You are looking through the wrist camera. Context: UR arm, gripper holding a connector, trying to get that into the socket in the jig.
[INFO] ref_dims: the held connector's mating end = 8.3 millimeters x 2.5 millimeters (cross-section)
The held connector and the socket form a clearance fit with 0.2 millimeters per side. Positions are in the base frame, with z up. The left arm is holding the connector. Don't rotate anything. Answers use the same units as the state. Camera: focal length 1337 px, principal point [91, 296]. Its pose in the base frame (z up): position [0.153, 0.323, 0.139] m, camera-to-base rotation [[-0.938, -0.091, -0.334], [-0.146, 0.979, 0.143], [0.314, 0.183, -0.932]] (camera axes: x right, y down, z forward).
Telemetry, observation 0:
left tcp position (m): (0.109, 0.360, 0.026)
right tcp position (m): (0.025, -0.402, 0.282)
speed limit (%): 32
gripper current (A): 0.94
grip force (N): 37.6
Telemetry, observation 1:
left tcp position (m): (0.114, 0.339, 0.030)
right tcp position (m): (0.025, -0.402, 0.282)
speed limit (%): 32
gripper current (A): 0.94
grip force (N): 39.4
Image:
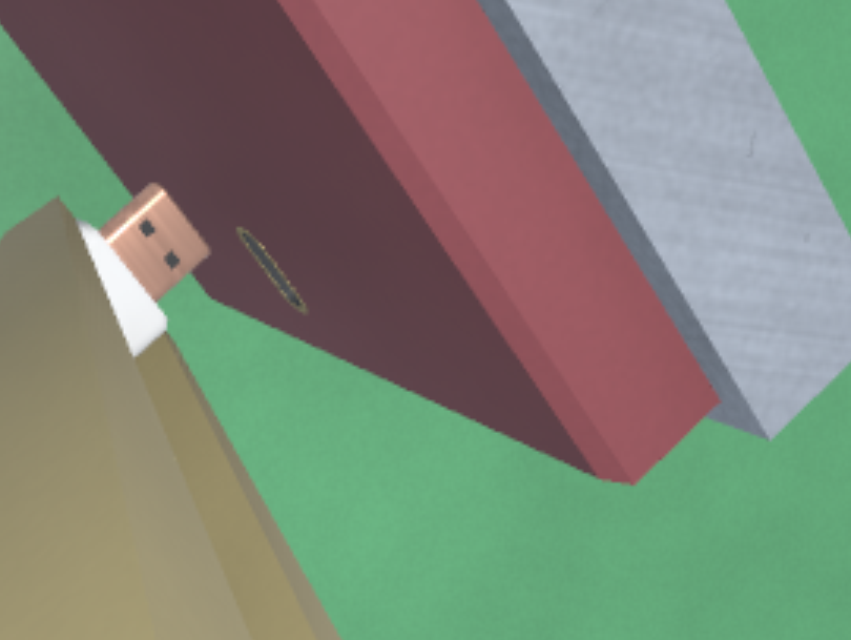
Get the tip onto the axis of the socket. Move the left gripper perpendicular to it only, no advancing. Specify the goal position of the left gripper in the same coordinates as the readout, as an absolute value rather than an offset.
(0.108, 0.345, 0.032)
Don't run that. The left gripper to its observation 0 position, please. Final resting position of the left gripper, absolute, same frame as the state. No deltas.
(0.109, 0.360, 0.026)
